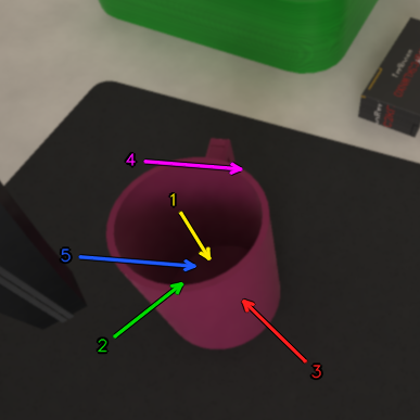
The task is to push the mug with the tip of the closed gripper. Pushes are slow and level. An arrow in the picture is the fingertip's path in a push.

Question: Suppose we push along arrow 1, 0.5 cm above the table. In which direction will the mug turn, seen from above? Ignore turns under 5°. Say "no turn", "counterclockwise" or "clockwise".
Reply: no turn
